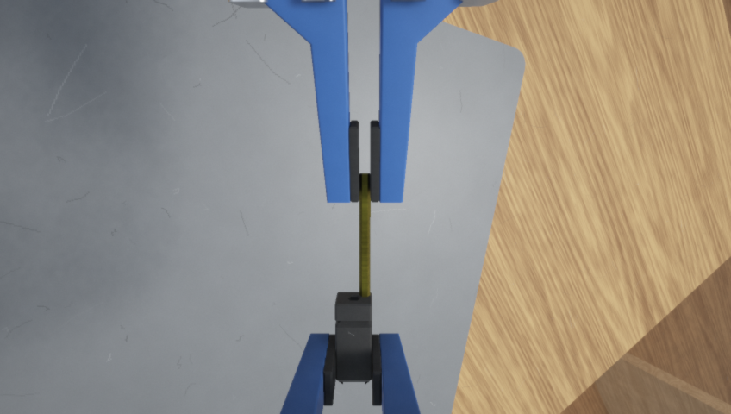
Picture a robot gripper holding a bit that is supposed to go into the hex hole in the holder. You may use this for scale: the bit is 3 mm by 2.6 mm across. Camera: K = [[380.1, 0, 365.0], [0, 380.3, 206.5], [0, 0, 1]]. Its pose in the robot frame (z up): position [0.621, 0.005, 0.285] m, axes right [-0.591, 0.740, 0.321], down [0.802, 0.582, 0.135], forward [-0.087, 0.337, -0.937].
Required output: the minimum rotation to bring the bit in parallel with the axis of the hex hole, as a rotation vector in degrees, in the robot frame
[0, 0, 0]

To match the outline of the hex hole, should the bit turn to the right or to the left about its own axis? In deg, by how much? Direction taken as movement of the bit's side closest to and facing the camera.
Can't tell exactly from this view: somewhere between 27° left and 17° right. I'd look again from closer, or from another side.

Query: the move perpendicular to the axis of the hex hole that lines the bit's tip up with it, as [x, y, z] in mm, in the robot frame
[2.1, -2.5, 0.0]

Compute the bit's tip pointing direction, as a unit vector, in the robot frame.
[0.78, 0.63, -0.02]

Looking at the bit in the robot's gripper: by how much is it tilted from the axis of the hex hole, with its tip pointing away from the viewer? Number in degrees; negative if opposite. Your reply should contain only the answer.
0

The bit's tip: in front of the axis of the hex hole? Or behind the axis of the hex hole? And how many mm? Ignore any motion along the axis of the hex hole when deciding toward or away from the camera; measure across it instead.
Behind, 1.0 mm
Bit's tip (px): [364, 295]
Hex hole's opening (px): [353, 297]
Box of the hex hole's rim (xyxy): [348, 295, 359, 299]
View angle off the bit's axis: 67°
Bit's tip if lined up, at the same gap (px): [353, 297]
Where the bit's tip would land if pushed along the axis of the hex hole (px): [364, 296]
